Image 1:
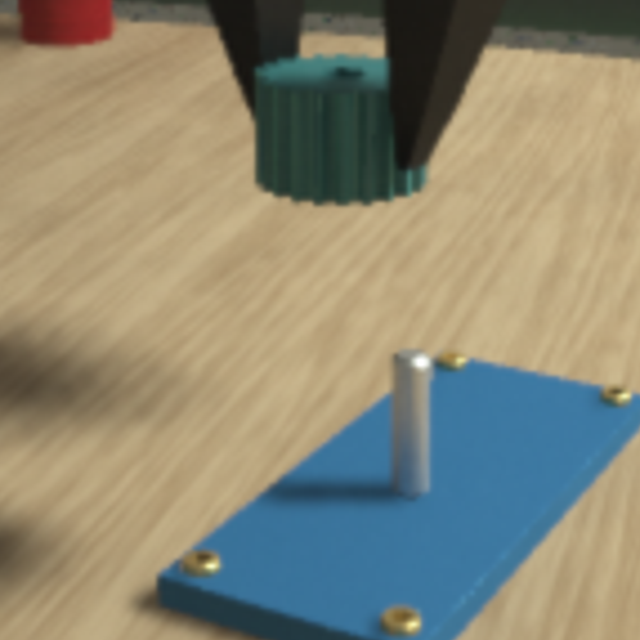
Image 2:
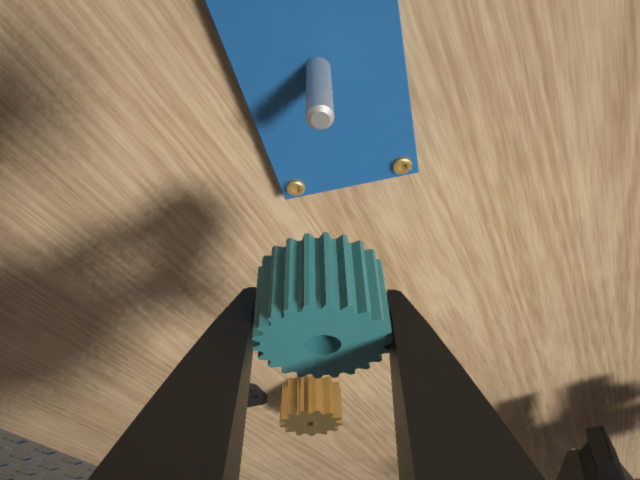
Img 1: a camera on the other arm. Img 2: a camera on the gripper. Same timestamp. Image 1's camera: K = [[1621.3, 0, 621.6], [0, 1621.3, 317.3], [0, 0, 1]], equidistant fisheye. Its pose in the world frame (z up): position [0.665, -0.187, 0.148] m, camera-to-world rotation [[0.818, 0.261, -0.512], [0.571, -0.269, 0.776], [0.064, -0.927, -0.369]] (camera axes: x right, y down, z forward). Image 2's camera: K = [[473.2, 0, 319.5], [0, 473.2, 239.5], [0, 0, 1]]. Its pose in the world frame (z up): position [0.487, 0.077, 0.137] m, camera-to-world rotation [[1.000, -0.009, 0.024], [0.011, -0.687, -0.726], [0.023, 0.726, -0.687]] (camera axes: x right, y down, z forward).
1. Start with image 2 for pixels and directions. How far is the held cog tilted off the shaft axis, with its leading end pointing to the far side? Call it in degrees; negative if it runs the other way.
0.0

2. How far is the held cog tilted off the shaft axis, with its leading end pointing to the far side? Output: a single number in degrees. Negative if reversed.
0.0

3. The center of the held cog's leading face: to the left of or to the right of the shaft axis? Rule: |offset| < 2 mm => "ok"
ok

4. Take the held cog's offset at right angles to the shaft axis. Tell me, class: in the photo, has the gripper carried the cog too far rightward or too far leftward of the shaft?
It has carried it too far leftward.

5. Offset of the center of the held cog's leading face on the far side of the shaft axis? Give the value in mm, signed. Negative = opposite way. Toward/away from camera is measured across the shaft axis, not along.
17.4

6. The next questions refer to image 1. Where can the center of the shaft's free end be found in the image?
(411, 353)

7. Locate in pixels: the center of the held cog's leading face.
(341, 180)

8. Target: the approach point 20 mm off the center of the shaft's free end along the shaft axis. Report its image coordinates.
(413, 247)

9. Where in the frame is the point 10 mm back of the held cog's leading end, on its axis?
(342, 120)

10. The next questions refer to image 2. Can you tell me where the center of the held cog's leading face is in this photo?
(320, 275)

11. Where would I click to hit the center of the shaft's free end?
(320, 120)

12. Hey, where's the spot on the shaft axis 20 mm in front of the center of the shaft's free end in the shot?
(322, 170)

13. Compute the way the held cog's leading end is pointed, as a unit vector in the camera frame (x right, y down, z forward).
[-0.02, -0.73, 0.69]

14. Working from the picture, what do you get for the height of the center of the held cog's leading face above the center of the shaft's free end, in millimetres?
35.8

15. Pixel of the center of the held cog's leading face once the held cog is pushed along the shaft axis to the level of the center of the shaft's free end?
(317, 175)

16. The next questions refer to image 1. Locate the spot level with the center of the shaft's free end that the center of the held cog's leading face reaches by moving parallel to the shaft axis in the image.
(340, 381)

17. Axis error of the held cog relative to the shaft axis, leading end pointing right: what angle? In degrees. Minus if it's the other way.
0.1
